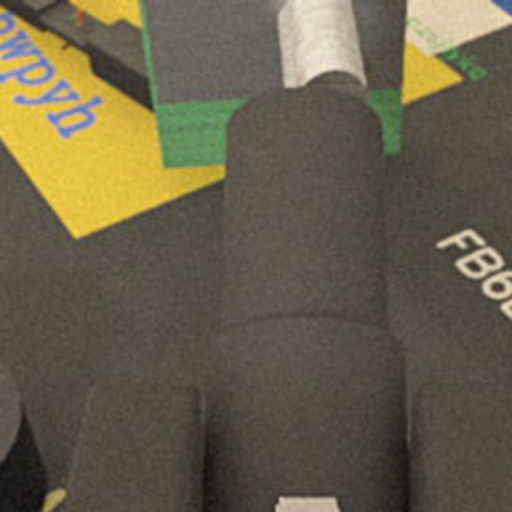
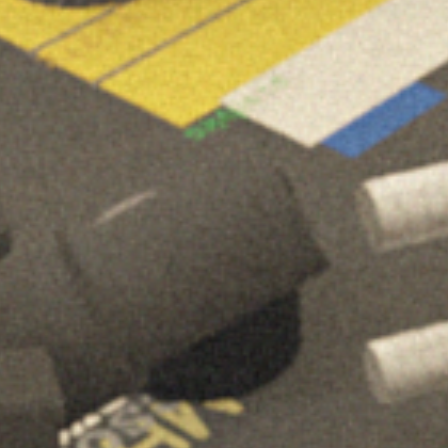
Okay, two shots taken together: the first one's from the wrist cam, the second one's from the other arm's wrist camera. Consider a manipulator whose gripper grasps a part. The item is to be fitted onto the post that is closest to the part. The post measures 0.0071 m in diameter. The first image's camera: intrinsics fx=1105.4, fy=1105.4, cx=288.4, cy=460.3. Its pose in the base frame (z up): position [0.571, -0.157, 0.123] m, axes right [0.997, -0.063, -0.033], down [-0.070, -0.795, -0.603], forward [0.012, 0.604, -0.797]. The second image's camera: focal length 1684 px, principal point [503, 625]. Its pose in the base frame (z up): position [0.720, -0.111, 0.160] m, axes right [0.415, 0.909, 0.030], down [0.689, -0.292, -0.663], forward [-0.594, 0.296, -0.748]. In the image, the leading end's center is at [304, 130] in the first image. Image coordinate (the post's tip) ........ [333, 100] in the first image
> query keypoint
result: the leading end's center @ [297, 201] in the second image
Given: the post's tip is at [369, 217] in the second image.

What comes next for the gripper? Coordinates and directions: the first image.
Tilt the part's rear end 6.2 degrees to the right and 21.5 degrees nearer to the camera, pivoting on its leading end. Move the part 3.2 mm to the right and 1.9 mm further from the camera. Then push it straight on.
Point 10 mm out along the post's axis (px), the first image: [342, 162]
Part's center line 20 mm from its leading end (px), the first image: [305, 321]
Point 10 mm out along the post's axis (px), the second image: [279, 238]
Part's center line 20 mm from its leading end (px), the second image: [130, 292]
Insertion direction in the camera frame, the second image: [0.91, -0.29, 0.30]
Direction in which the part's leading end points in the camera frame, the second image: [0.88, -0.47, -0.05]
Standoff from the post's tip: 6.8 mm
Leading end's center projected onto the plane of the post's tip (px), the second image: [357, 187]
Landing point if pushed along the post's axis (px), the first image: [299, 89]

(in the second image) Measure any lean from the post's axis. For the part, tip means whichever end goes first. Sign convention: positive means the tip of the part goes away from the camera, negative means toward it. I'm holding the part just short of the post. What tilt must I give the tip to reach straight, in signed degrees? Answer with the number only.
16.7

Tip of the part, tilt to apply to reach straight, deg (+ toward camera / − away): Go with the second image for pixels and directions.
-16.7°

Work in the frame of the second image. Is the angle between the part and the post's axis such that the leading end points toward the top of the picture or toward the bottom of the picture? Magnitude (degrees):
Up, 15.1 degrees

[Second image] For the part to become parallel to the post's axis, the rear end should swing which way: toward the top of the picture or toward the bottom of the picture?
Up
